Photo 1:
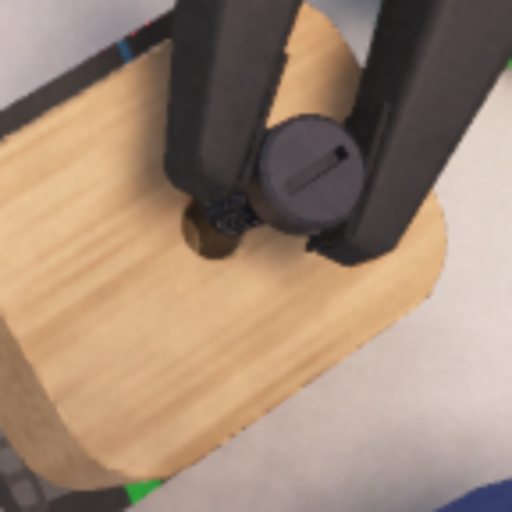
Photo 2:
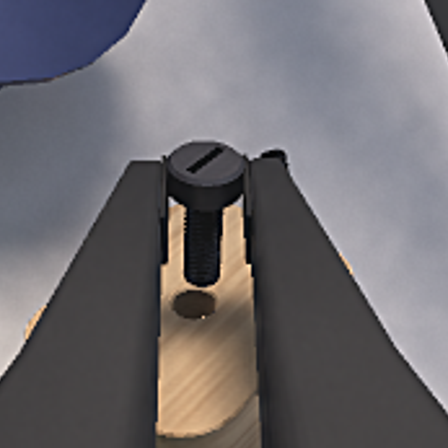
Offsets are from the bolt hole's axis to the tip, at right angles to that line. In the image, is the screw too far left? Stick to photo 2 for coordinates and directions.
No

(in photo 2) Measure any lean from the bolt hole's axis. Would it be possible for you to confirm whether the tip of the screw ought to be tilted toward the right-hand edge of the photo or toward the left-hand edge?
It ought to be tilted toward the right-hand edge.

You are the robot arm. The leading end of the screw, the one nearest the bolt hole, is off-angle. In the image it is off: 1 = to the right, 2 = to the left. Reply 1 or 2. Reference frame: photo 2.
2
